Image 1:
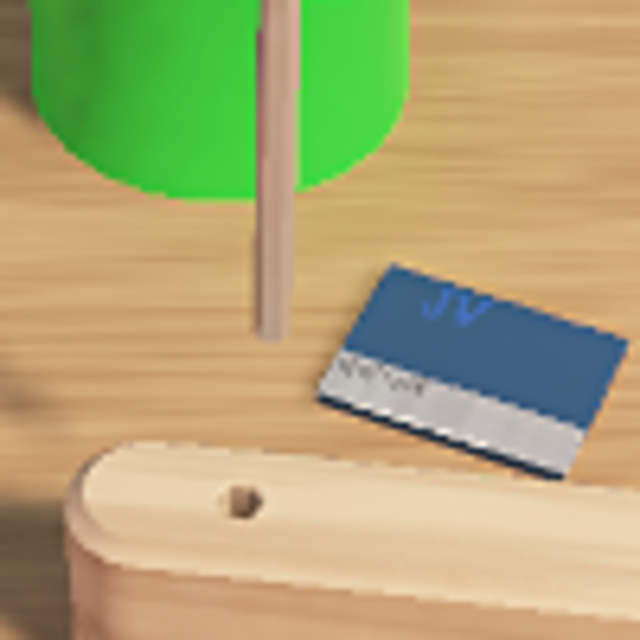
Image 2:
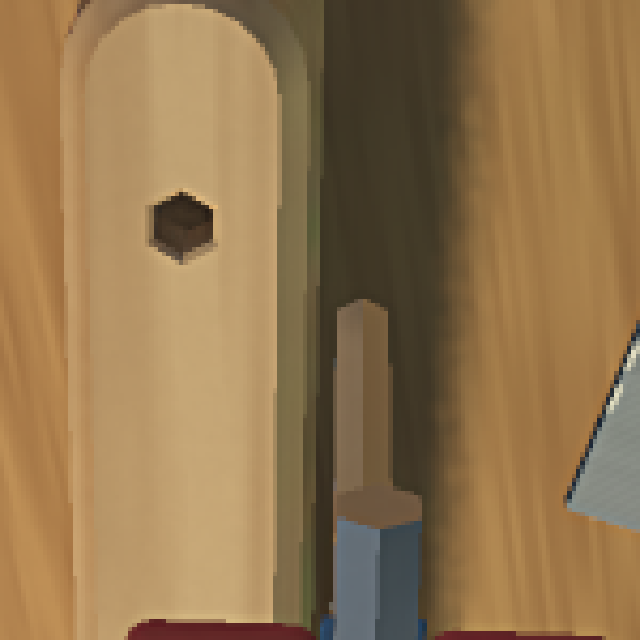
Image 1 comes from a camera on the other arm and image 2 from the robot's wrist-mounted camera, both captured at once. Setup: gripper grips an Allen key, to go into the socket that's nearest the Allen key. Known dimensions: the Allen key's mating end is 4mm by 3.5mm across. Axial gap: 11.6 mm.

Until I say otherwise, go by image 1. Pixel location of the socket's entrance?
(239, 500)

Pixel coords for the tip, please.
(272, 332)

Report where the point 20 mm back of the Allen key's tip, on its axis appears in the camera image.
(275, 183)

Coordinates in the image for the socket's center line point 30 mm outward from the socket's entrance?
(240, 294)

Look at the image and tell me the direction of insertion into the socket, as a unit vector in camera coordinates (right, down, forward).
[-0.03, 0.59, 0.81]

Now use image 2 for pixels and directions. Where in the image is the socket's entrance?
(182, 225)

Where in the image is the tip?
(362, 323)

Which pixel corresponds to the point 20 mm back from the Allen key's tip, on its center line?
(362, 458)

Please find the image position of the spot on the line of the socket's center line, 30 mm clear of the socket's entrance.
(141, 414)

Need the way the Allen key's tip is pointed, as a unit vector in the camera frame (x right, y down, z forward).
[0.00, -0.52, 0.86]

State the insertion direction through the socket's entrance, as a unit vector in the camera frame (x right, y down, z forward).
[0.03, -0.52, 0.86]

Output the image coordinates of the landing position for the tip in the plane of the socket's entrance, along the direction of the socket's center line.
(367, 254)

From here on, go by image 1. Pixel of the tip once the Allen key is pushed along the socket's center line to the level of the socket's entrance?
(270, 408)

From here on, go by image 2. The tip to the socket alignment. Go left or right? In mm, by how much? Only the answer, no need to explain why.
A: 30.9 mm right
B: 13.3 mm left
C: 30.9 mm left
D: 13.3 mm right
B

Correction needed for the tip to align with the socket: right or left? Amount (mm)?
13.3 mm left

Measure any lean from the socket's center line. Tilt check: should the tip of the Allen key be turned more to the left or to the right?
right

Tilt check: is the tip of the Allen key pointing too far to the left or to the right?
left

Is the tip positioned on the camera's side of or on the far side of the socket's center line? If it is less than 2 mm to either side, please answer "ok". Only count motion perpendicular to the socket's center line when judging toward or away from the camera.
ok

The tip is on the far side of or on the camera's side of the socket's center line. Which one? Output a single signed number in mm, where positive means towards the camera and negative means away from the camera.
-0.1

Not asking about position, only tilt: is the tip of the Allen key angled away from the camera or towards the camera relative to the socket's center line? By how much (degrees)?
0°
